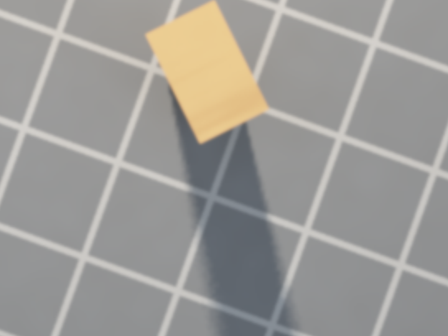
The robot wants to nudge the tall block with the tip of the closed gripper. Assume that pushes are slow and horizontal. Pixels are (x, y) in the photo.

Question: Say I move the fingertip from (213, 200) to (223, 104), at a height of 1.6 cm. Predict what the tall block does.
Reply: It slides, and turns counterclockwise by about 15° (seen from above).
